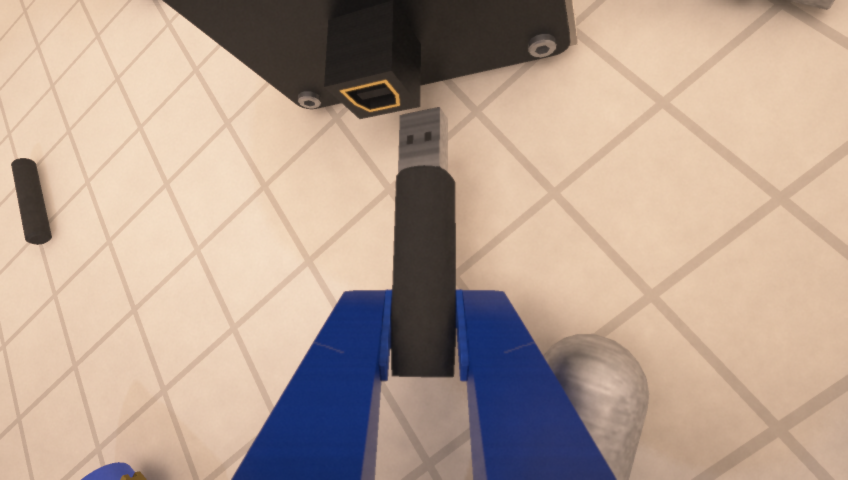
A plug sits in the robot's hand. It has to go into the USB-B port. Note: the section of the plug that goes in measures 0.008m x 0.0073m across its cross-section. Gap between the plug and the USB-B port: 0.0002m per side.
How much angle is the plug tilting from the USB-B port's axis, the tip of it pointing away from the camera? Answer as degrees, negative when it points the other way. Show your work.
If it were straight, the plug would be seen about 62° from end-on
It's seen about 60° from end-on
Its tail end leans 62 - 60 = 2° closer to the camera, so its tip points farther from the camera
So: 2

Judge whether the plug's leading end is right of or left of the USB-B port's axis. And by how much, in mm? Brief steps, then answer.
Tip at (426, 119), USB-B port at (374, 97)
Gap along the axis ≈ 4.4 mm
Pushed straight in, it lands at (426, 98)
Its miss has a component of 52.9 px right
Scale that way ≈ 5.2 px/mm
Offset = 52.9 / 5.2 = 10.2 mm
So: Right, 10.2 mm

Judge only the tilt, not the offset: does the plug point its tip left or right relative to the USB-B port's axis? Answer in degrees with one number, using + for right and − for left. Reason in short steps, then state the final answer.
Tip at (426, 119)
30 mm back along its center line: (424, 274)
If it were straight, that would be at (426, 275)
The difference has a component of 2.1 px left
At about 5.72 px/mm, that's 2.1 / 5.72 = 0.4 mm
Its tail end leans asin(0.4 / 30) = 1° that way, so its tip points right
So: 1
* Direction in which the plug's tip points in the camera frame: [0.02, -0.96, 0.27]
